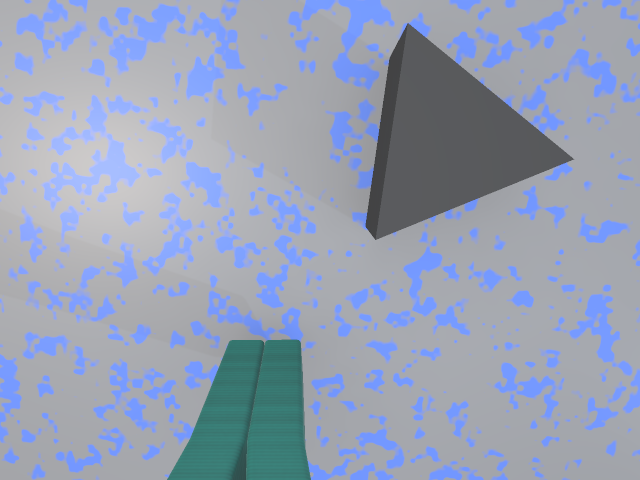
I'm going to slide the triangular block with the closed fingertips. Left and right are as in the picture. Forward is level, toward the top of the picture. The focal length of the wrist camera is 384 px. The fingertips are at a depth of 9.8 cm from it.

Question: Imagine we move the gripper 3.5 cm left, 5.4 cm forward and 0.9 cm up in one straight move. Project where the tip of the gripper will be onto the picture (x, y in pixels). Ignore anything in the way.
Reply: (85, 135)

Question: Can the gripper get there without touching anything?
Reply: Yes

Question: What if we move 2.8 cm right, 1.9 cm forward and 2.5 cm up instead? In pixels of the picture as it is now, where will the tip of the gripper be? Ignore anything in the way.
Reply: (398, 330)
